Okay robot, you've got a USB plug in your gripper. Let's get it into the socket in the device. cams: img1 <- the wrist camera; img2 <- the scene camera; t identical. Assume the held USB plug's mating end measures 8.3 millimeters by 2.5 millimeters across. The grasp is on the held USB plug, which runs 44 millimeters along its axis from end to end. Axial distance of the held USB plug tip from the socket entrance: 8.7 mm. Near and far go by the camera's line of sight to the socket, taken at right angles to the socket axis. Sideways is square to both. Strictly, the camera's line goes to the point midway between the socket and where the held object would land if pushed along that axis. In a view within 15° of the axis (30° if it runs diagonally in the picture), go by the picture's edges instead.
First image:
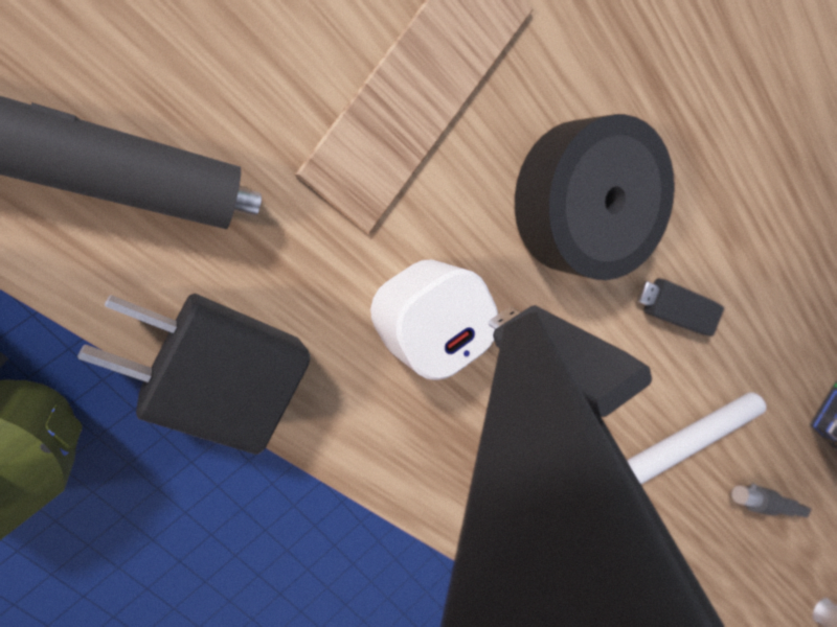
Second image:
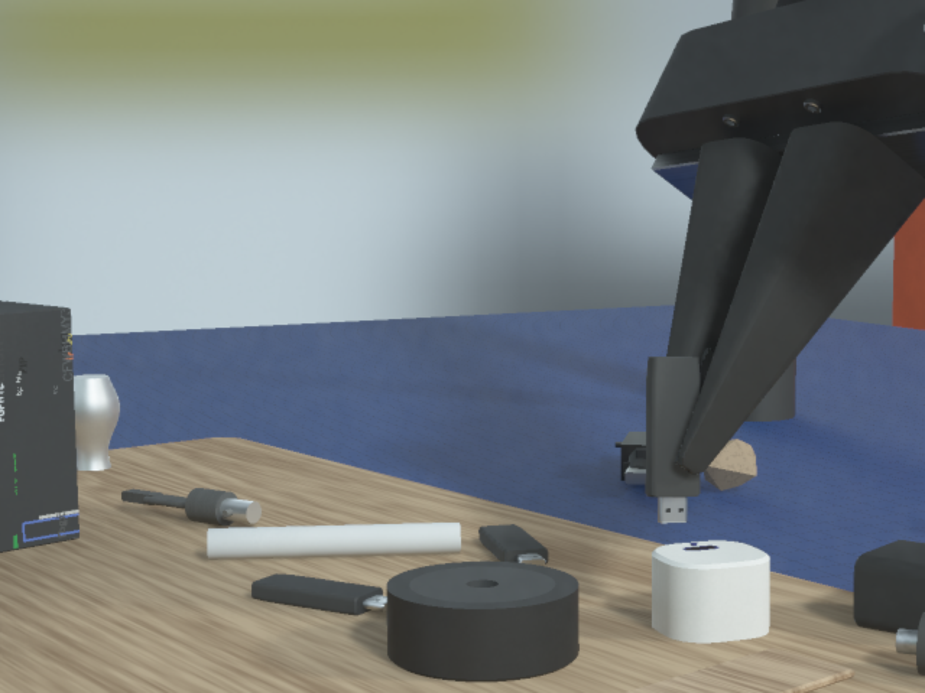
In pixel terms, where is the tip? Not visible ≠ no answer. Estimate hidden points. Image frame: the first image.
x=500, y=316
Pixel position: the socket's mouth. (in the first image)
x=459, y=340
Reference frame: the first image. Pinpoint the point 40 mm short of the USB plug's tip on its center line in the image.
x=611, y=382
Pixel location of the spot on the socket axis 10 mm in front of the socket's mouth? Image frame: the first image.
x=478, y=351
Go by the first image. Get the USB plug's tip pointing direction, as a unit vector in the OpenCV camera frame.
[-0.41, -0.32, 0.85]
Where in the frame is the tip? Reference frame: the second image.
x=672, y=522
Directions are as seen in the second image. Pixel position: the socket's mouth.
x=701, y=548
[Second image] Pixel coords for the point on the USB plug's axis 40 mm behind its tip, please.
x=673, y=371
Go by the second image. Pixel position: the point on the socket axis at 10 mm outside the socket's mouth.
x=701, y=511
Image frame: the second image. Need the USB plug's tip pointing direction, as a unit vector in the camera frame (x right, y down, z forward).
[0.00, 1.00, 0.01]
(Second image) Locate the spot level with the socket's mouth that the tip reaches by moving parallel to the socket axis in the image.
x=672, y=554
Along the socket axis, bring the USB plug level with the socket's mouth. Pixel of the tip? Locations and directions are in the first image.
x=483, y=309
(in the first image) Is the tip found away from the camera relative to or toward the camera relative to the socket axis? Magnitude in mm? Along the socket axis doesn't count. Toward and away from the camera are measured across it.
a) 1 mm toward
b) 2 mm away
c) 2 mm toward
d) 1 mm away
b
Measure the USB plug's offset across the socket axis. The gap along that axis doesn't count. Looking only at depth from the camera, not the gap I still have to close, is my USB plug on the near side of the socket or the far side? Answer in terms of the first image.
It's on the far side.
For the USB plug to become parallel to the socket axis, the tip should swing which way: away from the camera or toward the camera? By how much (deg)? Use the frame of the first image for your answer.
away, 3°
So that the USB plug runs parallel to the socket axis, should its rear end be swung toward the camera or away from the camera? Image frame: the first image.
toward
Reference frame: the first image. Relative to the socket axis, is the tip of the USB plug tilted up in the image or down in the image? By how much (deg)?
up, 5°
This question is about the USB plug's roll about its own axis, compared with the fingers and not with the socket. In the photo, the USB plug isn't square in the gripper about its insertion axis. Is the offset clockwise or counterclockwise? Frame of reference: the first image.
Clockwise
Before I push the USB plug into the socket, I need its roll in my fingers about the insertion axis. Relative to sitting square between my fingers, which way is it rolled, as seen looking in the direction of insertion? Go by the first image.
Clockwise
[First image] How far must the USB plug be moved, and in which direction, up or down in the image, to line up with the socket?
11 mm down
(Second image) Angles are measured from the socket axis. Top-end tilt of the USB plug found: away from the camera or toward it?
The top end is tilted 6° away from the camera.
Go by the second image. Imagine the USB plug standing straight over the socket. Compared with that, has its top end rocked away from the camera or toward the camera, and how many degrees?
Away from the camera, 6 degrees.
